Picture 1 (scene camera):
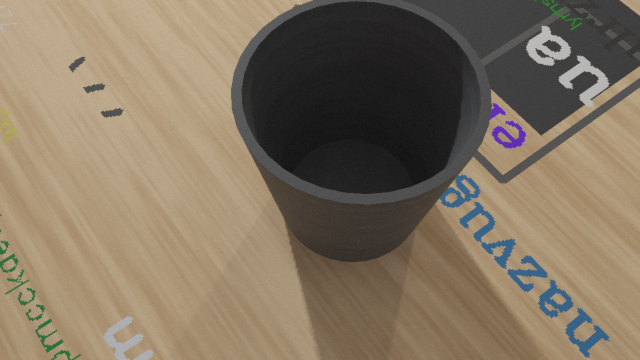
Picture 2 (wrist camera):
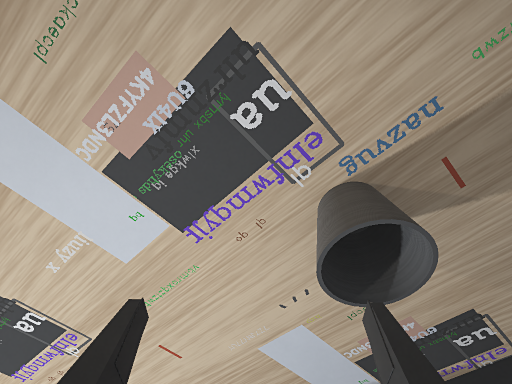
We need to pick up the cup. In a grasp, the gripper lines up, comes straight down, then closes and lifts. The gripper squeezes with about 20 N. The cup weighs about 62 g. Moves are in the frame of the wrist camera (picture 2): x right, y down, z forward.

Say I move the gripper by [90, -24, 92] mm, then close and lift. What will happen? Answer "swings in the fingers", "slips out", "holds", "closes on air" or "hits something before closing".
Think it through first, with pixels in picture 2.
Open fingertips: [306, 229] and [438, 231]
Their height above the table: 49 mm
Way in: clear.
The fingers overlap it by 26 mm from their tips.
Width at the pads: 83 mm
Once gripped, the pads press on it about 10° from head-on.
Weight: about 62 g
Center of mass: [359, 232], 14 mm horizontally from the middle of where it's gripped
The pads can hold that.
Answer: holds

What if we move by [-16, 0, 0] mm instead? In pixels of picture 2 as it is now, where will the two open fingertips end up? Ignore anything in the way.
[112, 307] and [330, 310]

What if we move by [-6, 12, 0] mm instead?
[133, 334] and [351, 337]

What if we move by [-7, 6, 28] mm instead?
[152, 299] and [334, 302]

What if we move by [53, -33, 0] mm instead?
[260, 236] and [479, 238]
